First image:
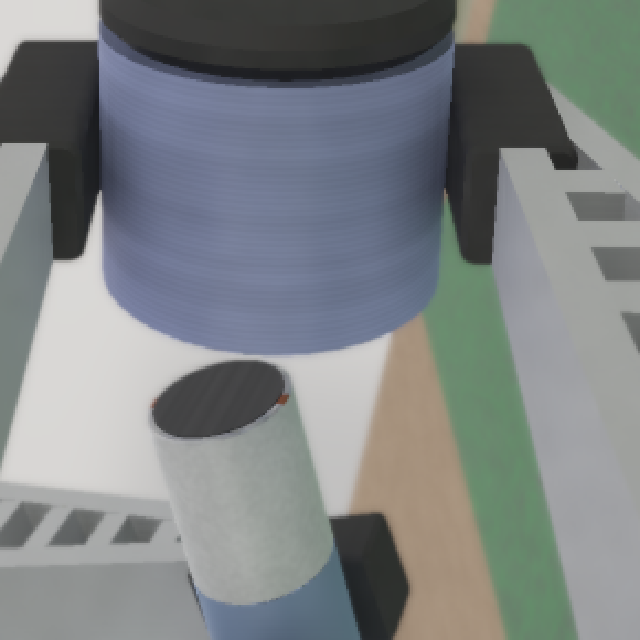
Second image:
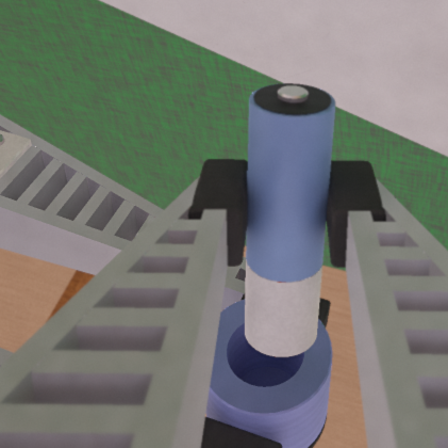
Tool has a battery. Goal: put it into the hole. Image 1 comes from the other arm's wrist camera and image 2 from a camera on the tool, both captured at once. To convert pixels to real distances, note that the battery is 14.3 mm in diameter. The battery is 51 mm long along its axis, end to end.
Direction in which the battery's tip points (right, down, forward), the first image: [-0.23, -0.94, -0.25]
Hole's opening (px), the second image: (265, 350)
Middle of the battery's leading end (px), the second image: (280, 331)
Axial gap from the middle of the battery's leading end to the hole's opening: 16 mm
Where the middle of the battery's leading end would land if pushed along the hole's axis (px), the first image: (220, 240)
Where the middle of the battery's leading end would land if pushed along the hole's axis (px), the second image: (280, 375)
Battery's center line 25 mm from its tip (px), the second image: (286, 225)
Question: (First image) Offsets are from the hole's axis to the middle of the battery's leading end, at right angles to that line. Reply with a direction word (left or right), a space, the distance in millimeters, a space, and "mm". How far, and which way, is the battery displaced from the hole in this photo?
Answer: left 5 mm
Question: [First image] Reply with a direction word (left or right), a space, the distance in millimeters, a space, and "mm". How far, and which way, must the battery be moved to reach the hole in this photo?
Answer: right 5 mm
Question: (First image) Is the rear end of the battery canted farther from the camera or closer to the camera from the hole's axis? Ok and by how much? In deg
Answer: 3.0° closer
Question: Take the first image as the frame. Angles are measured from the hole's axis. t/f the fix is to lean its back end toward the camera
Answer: false
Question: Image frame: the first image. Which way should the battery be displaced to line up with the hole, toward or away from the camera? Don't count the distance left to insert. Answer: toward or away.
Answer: toward
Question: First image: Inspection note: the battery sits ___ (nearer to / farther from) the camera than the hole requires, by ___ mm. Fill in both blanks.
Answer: Farther from, 5 mm
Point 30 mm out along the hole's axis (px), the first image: (262, 552)
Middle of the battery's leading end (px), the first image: (218, 396)
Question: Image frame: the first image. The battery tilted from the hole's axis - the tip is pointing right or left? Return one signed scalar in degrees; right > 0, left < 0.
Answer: -14.8
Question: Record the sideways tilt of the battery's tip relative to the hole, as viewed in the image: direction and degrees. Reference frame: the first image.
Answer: Left, 14.8°
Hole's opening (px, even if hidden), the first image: (270, 267)
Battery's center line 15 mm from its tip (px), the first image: (255, 530)
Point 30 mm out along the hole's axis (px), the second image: (263, 264)
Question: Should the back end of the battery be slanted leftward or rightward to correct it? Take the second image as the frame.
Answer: It should be slanted leftward.
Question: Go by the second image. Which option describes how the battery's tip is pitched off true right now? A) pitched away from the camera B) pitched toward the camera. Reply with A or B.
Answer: B
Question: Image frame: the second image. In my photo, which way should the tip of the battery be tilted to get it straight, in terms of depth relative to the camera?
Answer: Away from the camera
